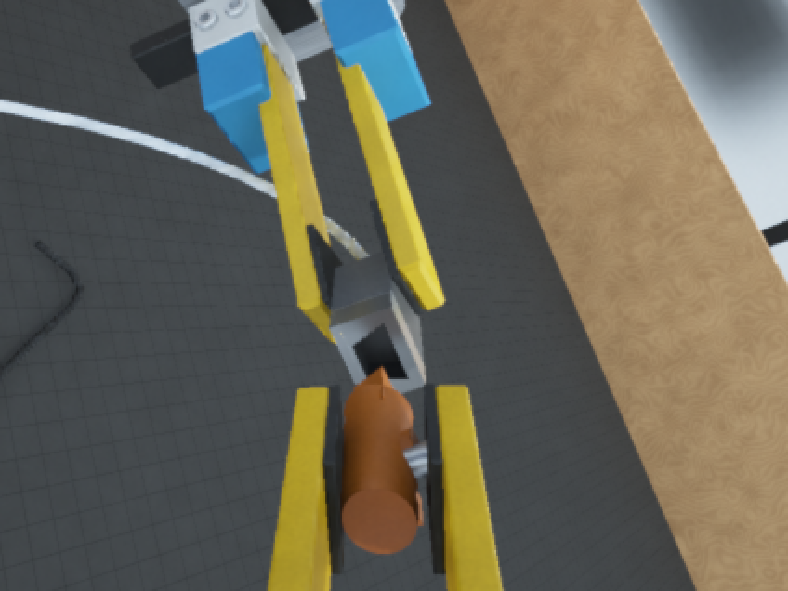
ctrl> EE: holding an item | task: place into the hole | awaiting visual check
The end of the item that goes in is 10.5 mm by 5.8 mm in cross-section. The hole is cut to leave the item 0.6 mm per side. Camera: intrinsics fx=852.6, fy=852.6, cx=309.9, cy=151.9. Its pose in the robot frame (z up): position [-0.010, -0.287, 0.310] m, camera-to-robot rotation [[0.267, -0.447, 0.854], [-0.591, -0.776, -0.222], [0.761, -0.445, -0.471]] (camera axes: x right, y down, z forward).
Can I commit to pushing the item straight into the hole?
Yes. It's lined up and straight, so push it straight in.

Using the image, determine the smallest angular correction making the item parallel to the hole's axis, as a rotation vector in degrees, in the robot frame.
[0, 0, 0]

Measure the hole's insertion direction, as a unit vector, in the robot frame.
[0.97, 0.00, -0.24]

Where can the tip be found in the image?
x=378, y=395

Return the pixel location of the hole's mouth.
x=377, y=357

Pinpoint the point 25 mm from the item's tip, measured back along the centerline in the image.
x=379, y=505

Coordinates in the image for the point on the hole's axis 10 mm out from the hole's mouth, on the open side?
x=378, y=390

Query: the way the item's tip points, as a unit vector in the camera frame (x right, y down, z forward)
[0.07, -0.33, 0.94]

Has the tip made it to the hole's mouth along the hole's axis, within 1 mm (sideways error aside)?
No

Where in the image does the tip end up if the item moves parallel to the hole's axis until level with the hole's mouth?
x=378, y=357

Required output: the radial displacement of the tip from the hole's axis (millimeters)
0.0 mm
